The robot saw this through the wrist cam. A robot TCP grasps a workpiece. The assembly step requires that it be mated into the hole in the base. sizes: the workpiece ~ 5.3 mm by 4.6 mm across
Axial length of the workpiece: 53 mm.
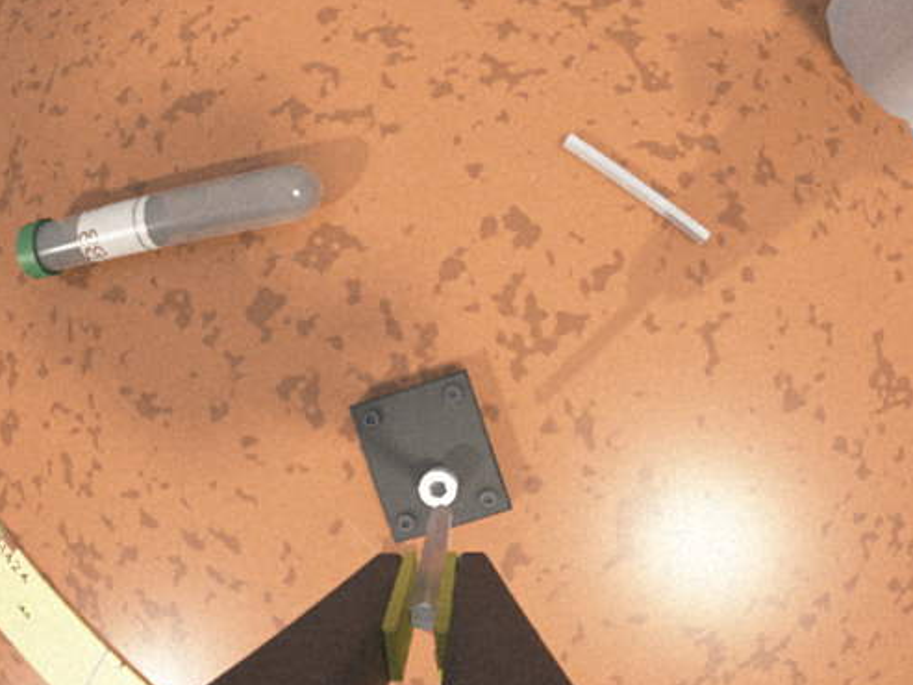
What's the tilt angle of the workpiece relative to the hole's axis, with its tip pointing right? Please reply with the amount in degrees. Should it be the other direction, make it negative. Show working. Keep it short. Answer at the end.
Tip at [441, 512]
50 mm back along its center line: [425, 610]
If it were straight, that would be at [416, 589]
The difference has a component of 9.3 px right
At about 6.63 px/mm, that's 9.3 / 6.63 = 1.4 mm
Its back end leans asin(1.4 / 50) = 2° that way, so its tip points left
Answer: -2

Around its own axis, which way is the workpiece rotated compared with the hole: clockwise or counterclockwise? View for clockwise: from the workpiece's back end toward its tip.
clockwise

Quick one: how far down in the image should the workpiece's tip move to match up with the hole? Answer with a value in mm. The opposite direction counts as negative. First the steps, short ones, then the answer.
Tip at [441, 512], hole at [437, 489]
Gap along the axis ≈ 14.7 mm
Pushed straight in, it lands at [445, 499]
Its miss has a component of 10.1 px down in the image
Scale that way ≈ 3.67 px/mm
Offset = 10.1 / 3.67 = 2.8 mm
Answer: -2.8

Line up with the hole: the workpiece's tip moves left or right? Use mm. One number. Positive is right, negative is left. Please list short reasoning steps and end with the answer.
Tip at [441, 512], hole at [437, 489]
Gap along the axis ≈ 14.7 mm
Pushed straight in, it lands at [445, 499]
Its miss has a component of 8.2 px right
Scale that way ≈ 3.83 px/mm
Offset = 8.2 / 3.83 = 2.1 mm
Answer: -2.1

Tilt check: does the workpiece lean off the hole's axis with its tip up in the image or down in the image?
up
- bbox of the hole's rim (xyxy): [427, 479, 447, 498]
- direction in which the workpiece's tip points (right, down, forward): [0.00, 0.09, 1.00]
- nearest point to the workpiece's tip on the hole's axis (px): [432, 501]
